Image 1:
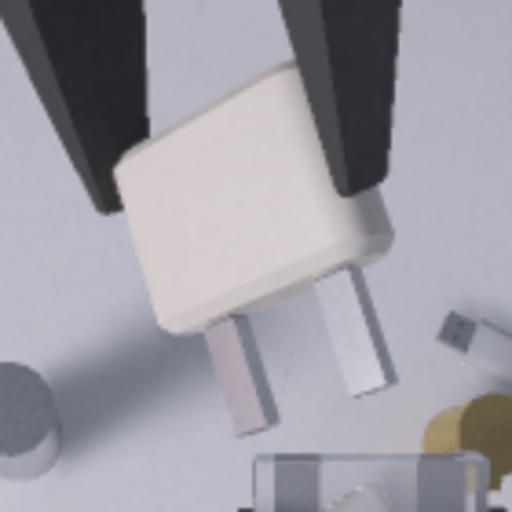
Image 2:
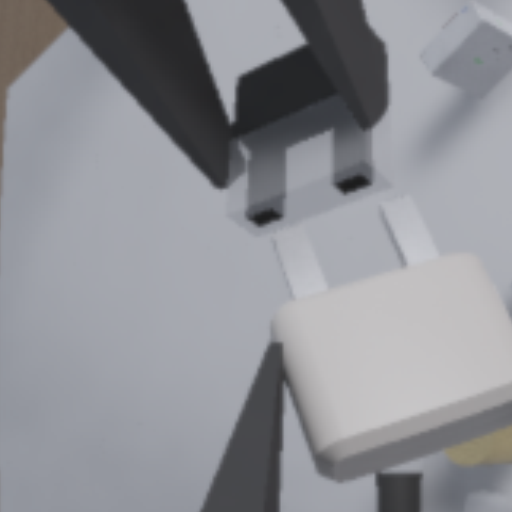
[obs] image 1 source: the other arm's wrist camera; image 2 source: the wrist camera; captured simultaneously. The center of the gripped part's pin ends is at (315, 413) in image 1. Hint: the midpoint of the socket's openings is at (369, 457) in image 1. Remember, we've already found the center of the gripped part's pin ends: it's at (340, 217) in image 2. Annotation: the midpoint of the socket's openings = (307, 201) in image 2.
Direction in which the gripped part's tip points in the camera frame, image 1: [0.31, 0.94, -0.15]
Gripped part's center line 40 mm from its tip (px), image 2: (415, 392)
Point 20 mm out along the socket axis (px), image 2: (306, 289)
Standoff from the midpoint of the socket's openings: 6.8 mm
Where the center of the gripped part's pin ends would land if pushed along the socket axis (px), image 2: (340, 188)
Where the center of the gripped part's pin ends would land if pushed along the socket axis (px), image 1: (315, 457)

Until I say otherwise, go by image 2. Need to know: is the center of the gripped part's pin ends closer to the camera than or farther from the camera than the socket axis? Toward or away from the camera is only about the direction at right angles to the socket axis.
Closer

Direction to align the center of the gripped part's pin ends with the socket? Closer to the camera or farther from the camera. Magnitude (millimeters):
Farther, 4.9 mm

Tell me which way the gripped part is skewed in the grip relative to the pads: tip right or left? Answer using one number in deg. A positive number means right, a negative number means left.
-19

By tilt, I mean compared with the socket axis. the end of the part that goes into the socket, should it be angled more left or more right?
right

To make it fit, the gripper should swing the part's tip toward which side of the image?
Right

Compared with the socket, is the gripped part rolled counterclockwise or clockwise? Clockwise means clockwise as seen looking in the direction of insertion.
Clockwise

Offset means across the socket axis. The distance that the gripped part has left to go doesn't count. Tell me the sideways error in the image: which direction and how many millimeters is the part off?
Right, 6.7 mm

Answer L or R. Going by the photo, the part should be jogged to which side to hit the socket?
L

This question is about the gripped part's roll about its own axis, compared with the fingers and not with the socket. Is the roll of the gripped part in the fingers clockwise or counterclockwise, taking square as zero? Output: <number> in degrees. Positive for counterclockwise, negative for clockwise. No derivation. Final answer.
1

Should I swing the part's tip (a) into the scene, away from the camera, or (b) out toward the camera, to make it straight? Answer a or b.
b

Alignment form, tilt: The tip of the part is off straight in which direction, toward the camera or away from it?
The tip is off straight by 5° away from the camera.
